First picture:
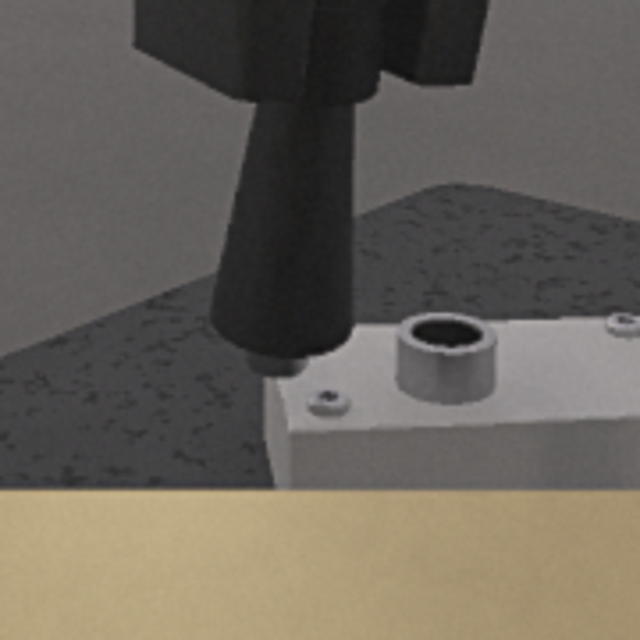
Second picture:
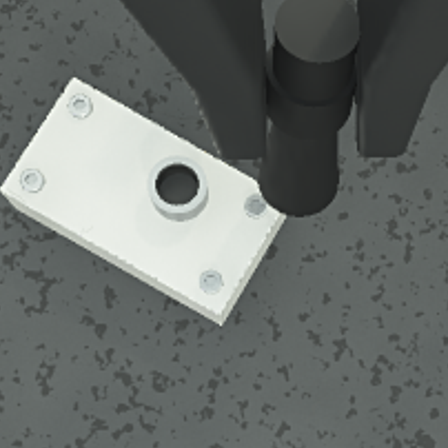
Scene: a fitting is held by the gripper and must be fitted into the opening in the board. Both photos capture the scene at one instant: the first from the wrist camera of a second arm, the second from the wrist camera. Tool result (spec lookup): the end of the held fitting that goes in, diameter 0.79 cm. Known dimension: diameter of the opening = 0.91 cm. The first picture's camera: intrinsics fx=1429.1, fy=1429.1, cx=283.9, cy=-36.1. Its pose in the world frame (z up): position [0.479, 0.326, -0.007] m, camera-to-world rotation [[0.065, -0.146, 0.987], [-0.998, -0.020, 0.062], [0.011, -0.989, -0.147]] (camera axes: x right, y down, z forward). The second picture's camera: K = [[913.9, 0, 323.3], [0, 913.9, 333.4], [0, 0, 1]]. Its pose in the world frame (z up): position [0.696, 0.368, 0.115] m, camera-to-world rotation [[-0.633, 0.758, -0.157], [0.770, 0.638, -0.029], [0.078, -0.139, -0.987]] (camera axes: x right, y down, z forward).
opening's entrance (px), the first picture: (446, 332)
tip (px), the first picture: (276, 361)
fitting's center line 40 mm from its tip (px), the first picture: (311, 54)
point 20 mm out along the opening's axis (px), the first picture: (450, 185)
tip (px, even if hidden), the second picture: (296, 192)
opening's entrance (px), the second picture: (177, 184)
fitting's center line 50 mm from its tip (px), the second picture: (313, 59)
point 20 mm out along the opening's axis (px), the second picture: (169, 154)
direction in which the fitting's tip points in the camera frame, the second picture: [-0.09, 0.30, 0.95]
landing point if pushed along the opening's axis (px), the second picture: (296, 194)
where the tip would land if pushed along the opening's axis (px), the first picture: (276, 376)
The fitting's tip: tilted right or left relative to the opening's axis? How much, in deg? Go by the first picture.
left, 6°
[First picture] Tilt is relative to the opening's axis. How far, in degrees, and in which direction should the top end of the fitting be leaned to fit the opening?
6° to the left
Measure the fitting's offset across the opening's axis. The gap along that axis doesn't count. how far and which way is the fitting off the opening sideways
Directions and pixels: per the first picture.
21.5 mm left
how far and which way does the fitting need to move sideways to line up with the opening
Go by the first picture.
21.5 mm right
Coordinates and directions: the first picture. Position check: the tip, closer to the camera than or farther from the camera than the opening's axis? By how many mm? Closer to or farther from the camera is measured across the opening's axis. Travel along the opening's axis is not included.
closer, 15.4 mm
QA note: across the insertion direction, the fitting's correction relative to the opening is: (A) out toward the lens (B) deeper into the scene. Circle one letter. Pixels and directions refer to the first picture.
B
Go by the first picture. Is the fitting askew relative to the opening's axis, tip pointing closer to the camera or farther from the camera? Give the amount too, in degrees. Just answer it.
farther, 8°
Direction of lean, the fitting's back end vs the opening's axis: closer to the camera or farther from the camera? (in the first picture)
closer
